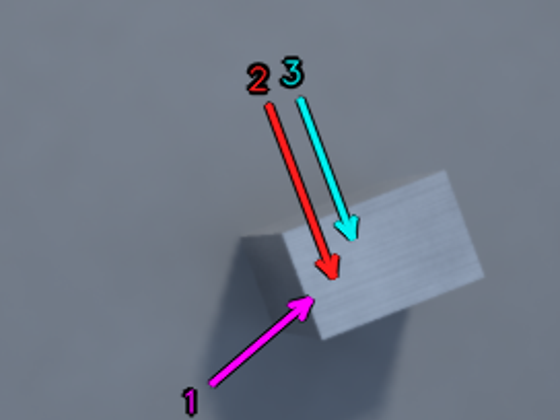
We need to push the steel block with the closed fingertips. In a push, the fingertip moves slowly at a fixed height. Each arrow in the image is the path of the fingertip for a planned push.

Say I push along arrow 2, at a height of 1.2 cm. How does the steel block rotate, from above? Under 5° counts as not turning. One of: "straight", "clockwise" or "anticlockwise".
anticlockwise
